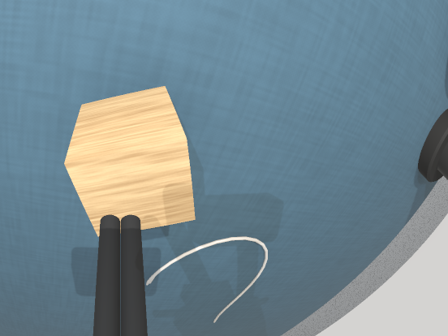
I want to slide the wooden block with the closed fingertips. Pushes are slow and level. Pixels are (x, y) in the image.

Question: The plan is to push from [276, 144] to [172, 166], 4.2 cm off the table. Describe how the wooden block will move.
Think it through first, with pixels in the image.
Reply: In the image, it goes mostly left.
The center of mass is at [133, 157]. Projected to the push's height, it's at [134, 175].
The push's line passes through the center of mass.
Pushing left, through the center of mass, slides it with almost no turn.
Answer: It slides along with almost no turn.
